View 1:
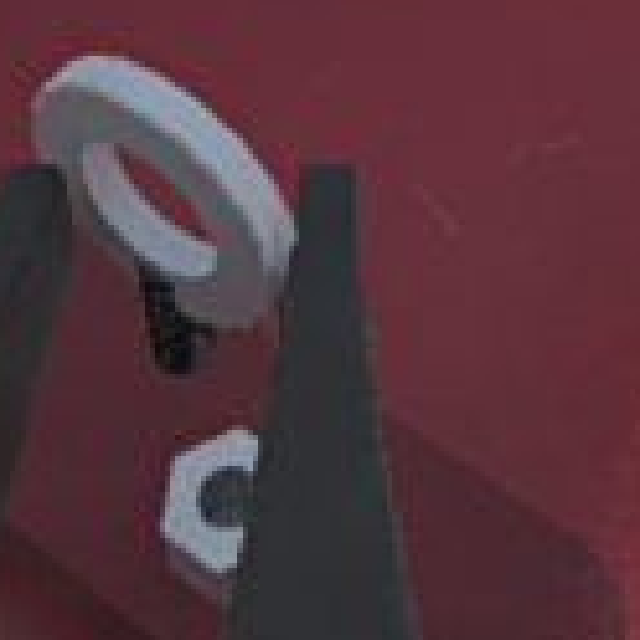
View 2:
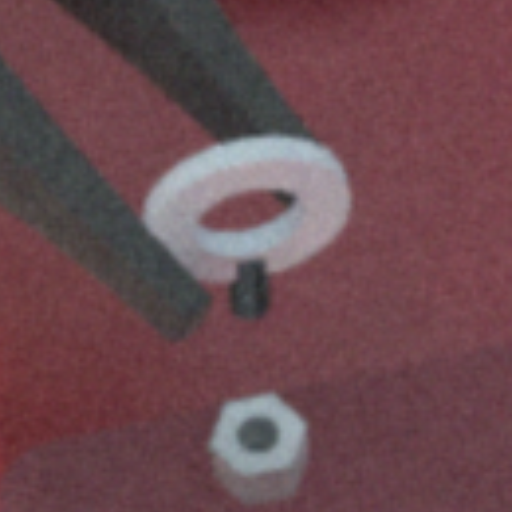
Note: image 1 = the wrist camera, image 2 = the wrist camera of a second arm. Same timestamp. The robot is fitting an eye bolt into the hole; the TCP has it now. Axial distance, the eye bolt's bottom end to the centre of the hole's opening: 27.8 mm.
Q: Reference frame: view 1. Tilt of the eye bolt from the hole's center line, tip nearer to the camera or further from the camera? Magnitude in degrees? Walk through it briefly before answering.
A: If it were straight, the eye bolt would be seen about 29° from end-on
It's seen about 32° from end-on
Its top leans 32 - 29 = 3° further from the camera, so its tip points nearer to the camera
So: Nearer, 3 degrees
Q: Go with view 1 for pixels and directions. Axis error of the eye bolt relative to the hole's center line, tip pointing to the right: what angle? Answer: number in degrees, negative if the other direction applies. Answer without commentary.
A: -1
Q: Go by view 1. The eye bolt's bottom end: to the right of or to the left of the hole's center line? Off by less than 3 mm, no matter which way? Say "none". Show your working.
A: Tip at (183, 347), hole at (228, 497)
Gap along the axis ≈ 27.8 mm
Pushed straight in, it lands at (213, 506)
Its miss has a component of 16.3 px to the left
Scale that way ≈ 11.57 px/mm
Offset = 16.3 / 11.57 = 1.4 mm
So: none
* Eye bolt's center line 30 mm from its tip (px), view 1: (145, 92)
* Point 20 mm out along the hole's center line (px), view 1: (209, 387)
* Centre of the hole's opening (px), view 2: (258, 434)
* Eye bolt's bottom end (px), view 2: (249, 304)
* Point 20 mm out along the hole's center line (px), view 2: (250, 350)
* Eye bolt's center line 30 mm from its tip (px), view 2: (245, 150)
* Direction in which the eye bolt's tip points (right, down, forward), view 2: [-0.01, 0.43, 0.90]
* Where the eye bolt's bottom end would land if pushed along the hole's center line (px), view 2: (260, 424)
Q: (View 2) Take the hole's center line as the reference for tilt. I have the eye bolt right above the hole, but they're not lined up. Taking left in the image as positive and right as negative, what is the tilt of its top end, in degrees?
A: -2°
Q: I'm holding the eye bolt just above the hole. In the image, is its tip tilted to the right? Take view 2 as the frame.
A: No
